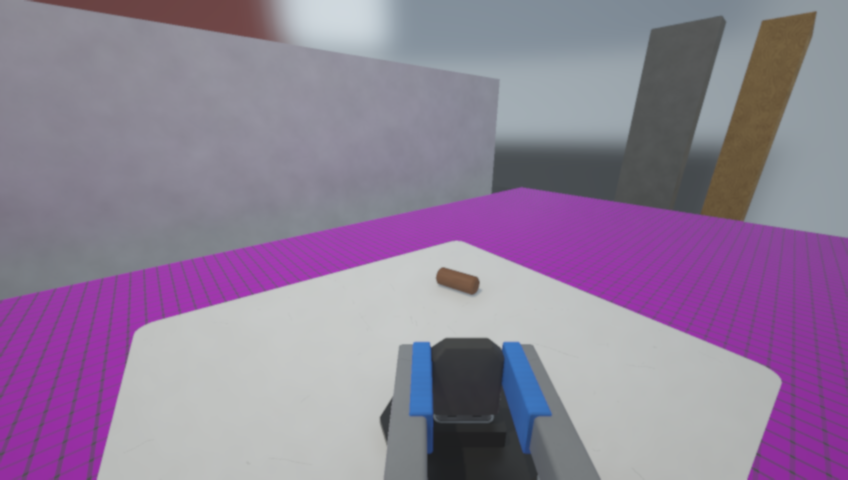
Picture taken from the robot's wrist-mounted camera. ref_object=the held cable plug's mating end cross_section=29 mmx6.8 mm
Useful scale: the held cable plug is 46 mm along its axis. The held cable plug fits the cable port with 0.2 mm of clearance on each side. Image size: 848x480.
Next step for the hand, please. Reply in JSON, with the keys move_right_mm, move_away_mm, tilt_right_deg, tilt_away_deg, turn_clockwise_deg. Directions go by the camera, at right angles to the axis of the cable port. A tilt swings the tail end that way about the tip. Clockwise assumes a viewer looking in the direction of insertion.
{"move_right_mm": 0.0, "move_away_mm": 0.0, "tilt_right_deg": 0, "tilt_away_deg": 0, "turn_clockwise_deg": 0}

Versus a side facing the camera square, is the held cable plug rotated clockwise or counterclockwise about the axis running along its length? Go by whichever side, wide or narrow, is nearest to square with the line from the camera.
counterclockwise

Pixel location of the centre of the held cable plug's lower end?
[463, 414]

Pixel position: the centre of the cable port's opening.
[463, 415]

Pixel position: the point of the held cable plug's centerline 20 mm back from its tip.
[465, 385]

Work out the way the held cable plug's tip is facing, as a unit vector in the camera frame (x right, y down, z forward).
[0.00, 0.94, 0.35]

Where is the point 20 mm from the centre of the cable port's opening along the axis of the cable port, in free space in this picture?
[465, 385]

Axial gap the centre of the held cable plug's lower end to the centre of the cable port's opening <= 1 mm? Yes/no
yes

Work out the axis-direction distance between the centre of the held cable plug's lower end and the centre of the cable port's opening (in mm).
0.2

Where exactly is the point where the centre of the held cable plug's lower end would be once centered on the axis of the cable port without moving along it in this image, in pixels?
[463, 414]

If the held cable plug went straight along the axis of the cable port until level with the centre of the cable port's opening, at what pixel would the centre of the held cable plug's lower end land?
[463, 415]

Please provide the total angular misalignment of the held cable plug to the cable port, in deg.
0

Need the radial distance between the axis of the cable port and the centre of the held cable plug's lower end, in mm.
0.0
